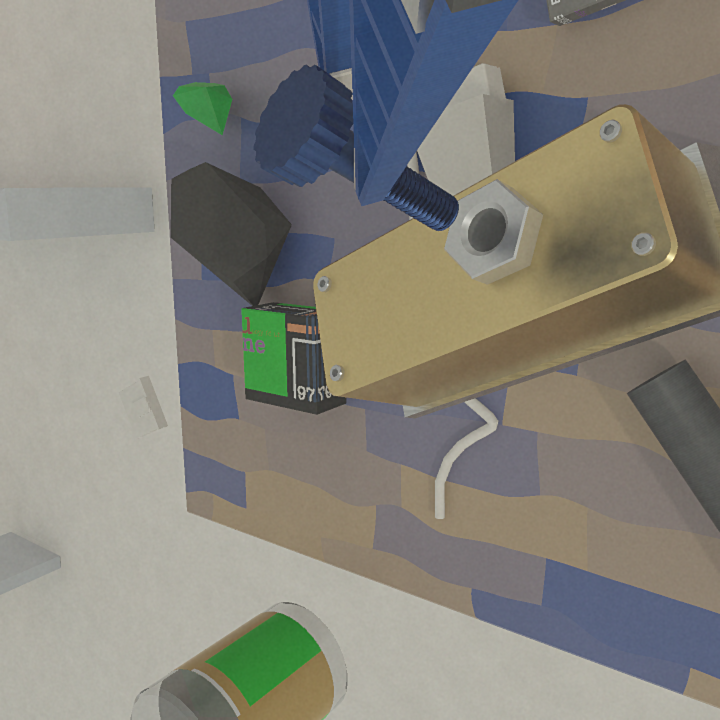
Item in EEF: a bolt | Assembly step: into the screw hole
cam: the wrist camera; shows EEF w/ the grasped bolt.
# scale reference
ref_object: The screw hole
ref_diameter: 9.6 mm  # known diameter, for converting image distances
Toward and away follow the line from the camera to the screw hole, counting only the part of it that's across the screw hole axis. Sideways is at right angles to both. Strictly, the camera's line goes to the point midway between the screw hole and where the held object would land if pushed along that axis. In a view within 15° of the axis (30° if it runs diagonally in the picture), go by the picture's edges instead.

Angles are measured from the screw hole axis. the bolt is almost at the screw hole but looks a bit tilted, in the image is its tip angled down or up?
its tip is angled down.

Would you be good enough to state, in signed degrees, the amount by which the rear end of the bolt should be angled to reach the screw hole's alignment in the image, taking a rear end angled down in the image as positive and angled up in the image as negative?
+4.9°

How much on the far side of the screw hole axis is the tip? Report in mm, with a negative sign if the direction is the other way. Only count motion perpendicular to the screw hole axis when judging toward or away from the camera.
2.7

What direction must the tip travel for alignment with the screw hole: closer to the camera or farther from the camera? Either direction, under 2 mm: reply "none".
Closer

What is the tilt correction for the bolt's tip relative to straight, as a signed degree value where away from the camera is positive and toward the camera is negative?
+7.7°

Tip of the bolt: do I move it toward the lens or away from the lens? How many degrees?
Away from the lens, 7.7°
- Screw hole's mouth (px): x=483, y=228
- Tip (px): x=444, y=214
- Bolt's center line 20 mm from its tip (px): x=376, y=172
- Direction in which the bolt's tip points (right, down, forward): [0.72, 0.27, 0.64]
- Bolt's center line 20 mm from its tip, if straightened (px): x=381, y=184
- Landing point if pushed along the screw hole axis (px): x=473, y=227
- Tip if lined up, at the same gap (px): x=455, y=215
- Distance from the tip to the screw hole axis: 2.8 mm
